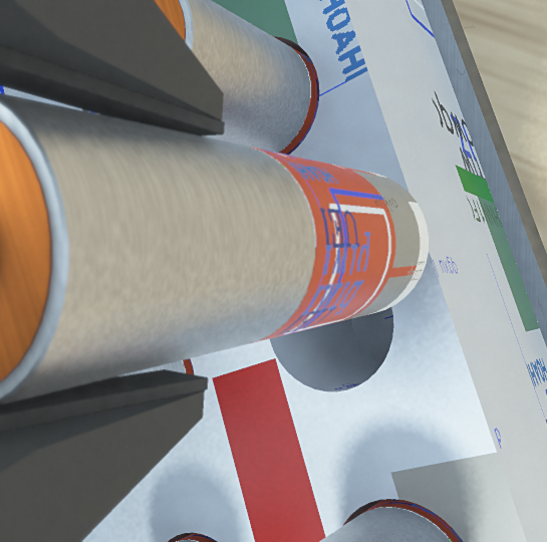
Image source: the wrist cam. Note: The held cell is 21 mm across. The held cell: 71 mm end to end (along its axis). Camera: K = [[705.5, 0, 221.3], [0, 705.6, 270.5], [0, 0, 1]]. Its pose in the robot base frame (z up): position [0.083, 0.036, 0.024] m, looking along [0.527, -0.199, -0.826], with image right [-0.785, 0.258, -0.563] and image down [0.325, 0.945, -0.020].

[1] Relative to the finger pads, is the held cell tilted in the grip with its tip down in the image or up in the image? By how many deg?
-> Up, 3 degrees

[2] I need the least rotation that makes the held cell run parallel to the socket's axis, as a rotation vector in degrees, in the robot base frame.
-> [4, 0, 0]

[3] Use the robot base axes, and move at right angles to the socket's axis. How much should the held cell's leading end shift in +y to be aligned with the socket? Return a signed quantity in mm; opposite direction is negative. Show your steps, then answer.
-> Move down in the image ≈ 12.3 mm, along [0.32, 0.95, 0.00]
Move away from the camera ≈ 9.1 mm, along [0.95, -0.32, 0.00]
y: 12.3 × 0.95 + 9.1 × -0.32 = 8.8 mm
Answer: 8.8

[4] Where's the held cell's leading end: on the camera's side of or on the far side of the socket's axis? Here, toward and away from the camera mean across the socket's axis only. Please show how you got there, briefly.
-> Tip at (358, 243), socket at (326, 322)
Gap along the axis ≈ 8.2 mm
Pushed straight in, it lands at (379, 246)
Its miss has a component of 52.5 px towards the camera
Scale that way ≈ 5.78 px/mm
Offset = 52.5 / 5.78 = 9.1 mm
Answer: Camera's side

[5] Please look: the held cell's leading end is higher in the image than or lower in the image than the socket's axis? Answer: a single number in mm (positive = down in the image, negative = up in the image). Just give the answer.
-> -12.3

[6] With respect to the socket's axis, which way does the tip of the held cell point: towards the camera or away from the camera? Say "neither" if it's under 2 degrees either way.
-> neither

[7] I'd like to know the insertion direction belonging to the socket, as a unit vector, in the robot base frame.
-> [0.00, 0.00, -1.00]

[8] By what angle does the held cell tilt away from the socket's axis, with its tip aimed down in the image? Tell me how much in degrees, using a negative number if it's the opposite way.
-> -3

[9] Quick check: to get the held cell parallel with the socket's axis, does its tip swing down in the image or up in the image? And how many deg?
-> Down, 3 degrees
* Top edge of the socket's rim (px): (327, 252)
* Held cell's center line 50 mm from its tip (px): (143, 247)
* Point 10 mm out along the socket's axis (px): (298, 324)
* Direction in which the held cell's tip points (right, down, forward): [0.54, -0.04, 0.84]
